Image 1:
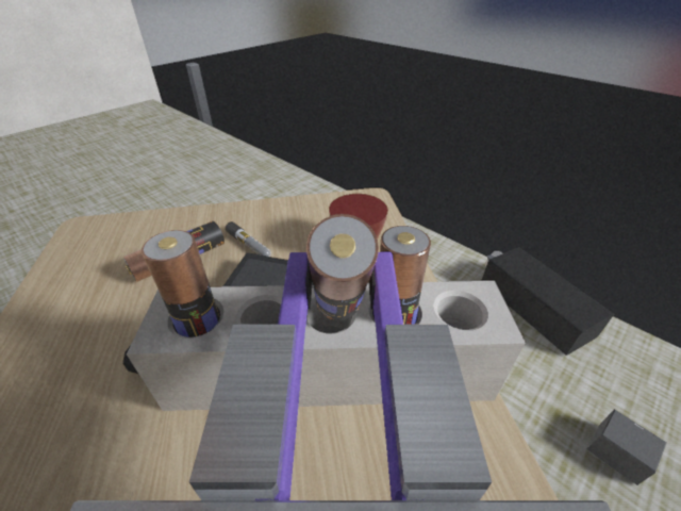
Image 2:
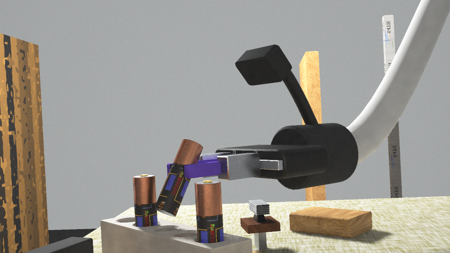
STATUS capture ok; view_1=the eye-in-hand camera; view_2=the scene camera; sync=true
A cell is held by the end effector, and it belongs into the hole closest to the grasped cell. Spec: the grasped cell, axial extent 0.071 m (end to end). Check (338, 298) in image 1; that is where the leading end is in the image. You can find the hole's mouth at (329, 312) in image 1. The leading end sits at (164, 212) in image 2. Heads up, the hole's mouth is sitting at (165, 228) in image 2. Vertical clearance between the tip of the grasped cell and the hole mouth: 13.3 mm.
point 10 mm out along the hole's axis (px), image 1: (329, 298)
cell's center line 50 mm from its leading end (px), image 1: (341, 266)
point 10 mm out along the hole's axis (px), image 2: (164, 217)
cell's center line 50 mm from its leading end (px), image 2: (185, 162)
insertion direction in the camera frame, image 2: [0.05, 1.00, 0.01]
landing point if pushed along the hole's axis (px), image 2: (165, 227)
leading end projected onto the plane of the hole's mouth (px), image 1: (338, 317)
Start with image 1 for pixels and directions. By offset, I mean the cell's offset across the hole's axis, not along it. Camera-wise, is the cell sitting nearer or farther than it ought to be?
nearer
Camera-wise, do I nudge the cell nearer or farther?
farther
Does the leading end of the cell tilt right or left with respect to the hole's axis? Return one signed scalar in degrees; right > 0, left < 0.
-1
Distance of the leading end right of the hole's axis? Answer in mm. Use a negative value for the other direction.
4.4
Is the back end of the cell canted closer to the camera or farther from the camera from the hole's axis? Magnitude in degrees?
closer, 31 degrees
